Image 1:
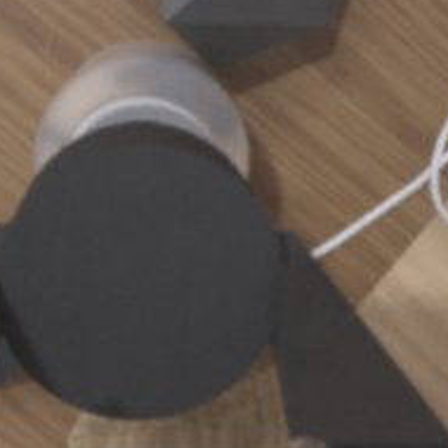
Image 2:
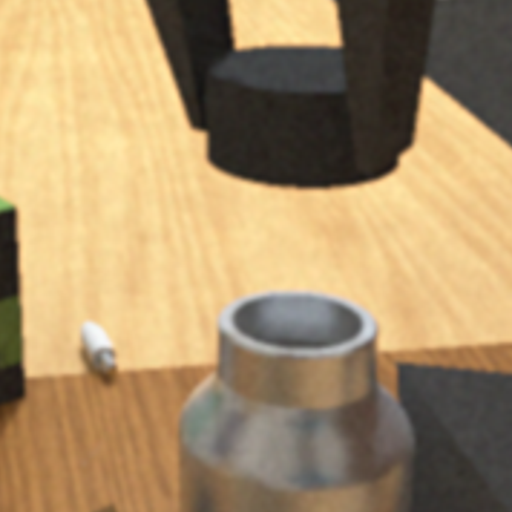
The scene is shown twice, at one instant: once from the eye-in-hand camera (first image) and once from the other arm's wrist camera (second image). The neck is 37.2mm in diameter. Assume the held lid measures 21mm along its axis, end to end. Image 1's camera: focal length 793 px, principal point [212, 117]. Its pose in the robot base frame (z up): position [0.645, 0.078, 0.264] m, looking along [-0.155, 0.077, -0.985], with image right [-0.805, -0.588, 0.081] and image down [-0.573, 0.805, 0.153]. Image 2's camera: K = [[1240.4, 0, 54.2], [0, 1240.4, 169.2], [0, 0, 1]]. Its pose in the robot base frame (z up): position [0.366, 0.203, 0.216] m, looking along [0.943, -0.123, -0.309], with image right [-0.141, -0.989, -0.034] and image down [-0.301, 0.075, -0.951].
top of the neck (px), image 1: [142, 187]
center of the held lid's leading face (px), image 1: [140, 242]
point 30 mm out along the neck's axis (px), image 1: [141, 225]
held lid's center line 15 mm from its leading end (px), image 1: [141, 272]
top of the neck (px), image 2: [297, 320]
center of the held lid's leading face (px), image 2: [301, 157]
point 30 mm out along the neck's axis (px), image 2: [300, 199]
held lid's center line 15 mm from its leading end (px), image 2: [304, 93]
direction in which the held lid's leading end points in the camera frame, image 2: [0.02, 0.95, 0.32]
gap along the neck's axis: 39.9 mm
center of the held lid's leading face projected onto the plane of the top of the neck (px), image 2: [296, 320]
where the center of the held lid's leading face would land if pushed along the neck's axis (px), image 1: [141, 187]

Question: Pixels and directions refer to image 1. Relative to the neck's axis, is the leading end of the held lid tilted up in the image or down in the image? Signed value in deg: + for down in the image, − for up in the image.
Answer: -0.2
